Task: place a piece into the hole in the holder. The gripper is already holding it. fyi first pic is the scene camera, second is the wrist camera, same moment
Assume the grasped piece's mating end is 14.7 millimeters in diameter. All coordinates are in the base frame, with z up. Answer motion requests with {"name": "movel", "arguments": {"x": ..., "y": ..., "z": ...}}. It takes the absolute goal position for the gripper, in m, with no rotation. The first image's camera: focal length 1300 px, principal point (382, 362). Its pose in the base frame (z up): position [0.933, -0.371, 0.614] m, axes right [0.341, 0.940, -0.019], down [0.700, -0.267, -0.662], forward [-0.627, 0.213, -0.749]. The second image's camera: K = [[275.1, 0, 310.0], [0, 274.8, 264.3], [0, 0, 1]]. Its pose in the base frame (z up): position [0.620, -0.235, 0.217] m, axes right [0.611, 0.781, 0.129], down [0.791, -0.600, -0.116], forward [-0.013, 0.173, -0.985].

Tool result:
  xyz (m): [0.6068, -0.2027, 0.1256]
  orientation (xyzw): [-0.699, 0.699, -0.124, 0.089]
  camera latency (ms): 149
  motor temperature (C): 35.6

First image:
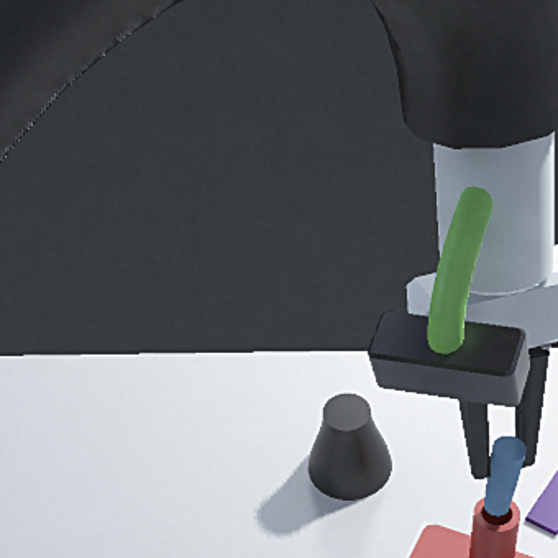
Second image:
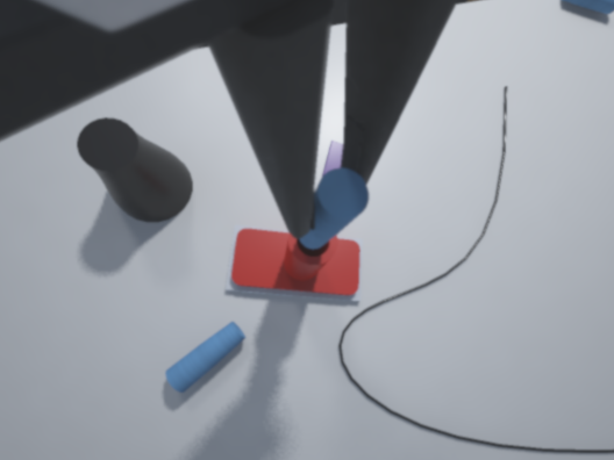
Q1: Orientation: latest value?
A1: [-0.699, 0.699, -0.124, 0.089]

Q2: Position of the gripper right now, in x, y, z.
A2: [0.6068, -0.2027, 0.1256]
